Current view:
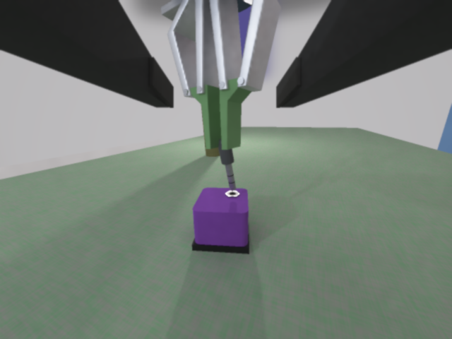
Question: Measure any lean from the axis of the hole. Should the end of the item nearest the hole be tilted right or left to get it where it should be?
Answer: left
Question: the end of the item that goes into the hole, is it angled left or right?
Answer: right
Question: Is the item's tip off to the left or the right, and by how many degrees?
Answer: The right, 8.9°
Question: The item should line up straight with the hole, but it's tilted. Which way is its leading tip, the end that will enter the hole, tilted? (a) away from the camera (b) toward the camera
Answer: a
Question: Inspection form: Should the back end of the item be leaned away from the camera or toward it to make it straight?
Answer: The back end should be leaned 9.3° away from the camera.
